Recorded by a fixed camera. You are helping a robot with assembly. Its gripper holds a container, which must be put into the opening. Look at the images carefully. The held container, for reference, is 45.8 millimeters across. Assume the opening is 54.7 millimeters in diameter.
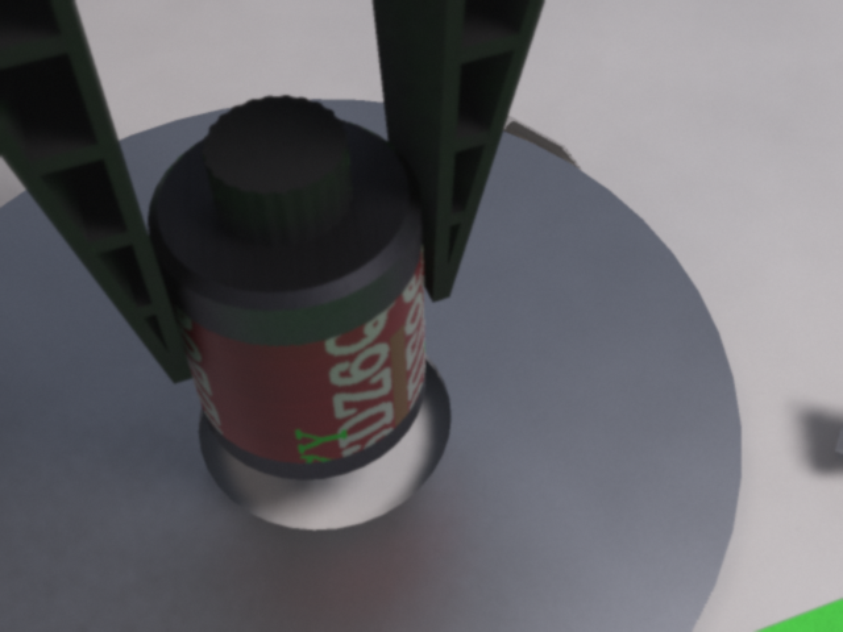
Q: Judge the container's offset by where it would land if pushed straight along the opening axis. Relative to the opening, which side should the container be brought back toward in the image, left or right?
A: Right
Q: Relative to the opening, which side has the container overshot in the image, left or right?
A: Left
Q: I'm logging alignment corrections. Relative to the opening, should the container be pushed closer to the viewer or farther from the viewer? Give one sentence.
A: It should be pushed farther from the viewer.
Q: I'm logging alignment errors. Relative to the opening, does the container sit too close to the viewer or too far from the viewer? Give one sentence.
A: It sits too close to the viewer.
